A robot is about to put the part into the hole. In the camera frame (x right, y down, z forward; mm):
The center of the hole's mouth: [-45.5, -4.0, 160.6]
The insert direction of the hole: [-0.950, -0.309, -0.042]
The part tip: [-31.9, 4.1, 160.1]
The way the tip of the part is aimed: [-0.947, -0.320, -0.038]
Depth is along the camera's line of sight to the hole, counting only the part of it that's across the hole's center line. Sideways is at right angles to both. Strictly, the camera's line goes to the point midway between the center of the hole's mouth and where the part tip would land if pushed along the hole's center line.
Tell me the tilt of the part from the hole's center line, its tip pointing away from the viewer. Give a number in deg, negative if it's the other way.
0
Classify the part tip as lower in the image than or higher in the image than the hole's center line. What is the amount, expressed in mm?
lower, 3.6 mm
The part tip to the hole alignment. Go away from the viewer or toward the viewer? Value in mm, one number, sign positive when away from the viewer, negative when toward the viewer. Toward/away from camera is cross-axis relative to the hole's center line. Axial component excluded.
+0.9
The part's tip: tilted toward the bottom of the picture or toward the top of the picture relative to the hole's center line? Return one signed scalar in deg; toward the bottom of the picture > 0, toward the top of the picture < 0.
-1
